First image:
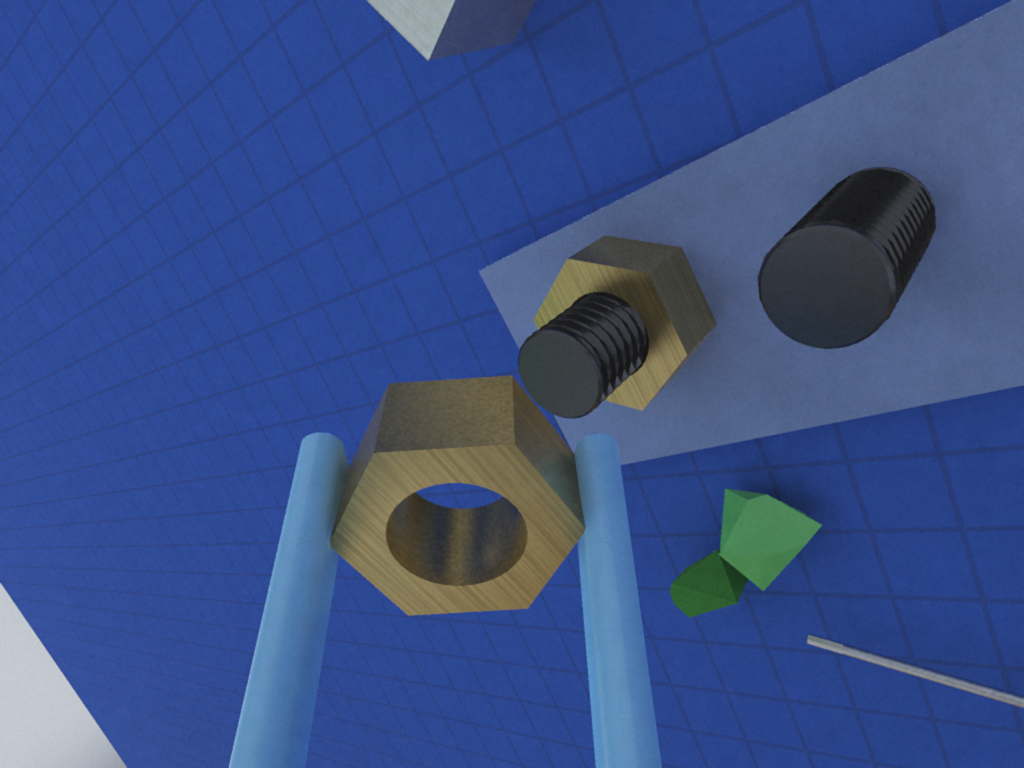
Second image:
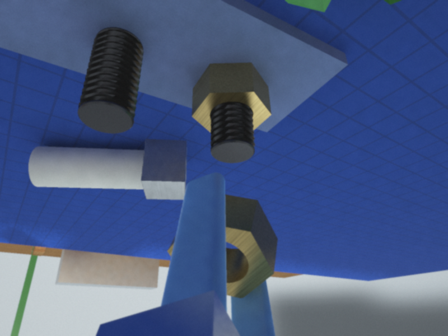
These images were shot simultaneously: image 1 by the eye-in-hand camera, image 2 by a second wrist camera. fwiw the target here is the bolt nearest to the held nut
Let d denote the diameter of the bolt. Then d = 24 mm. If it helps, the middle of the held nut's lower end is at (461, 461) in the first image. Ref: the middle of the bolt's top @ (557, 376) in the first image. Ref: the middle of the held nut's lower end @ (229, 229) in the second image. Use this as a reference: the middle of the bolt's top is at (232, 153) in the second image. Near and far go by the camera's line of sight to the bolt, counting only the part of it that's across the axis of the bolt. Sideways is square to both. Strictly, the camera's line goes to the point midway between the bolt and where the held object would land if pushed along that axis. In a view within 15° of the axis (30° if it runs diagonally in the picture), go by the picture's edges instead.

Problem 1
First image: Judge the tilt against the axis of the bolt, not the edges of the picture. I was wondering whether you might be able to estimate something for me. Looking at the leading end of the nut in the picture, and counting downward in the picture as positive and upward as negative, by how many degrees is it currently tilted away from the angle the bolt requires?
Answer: -27°

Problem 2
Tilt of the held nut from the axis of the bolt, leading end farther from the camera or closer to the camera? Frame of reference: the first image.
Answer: farther

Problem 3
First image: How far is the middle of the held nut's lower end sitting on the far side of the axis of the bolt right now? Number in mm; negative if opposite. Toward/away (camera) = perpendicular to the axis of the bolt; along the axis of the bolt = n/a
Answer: -3.2

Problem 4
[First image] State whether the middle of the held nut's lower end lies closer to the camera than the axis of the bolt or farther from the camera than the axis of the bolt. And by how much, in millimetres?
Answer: 3.2 mm closer
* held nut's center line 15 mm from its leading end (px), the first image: (458, 515)
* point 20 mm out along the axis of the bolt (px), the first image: (509, 416)
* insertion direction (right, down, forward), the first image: [0.55, -0.44, 0.70]
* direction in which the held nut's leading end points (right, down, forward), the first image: [-0.02, -0.56, 0.83]
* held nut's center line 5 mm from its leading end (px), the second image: (227, 236)
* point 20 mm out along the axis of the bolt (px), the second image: (234, 188)
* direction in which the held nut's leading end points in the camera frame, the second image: [0.22, -0.50, 0.84]
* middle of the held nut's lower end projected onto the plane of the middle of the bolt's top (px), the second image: (227, 152)
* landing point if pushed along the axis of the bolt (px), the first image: (567, 372)
